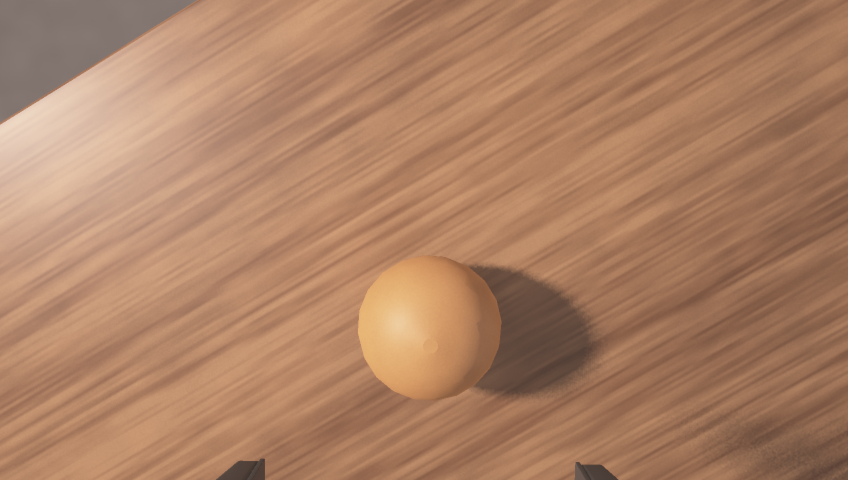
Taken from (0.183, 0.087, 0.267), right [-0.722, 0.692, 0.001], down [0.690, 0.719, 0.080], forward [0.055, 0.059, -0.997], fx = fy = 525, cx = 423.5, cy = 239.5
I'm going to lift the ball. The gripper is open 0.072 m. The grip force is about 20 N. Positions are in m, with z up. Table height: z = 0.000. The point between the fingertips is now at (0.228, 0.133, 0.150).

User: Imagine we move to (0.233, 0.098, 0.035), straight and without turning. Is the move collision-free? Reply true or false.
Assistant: false

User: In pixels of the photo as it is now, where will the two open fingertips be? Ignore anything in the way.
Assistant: (279, 291) and (440, 293)

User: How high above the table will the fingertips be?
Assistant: 0.035 m
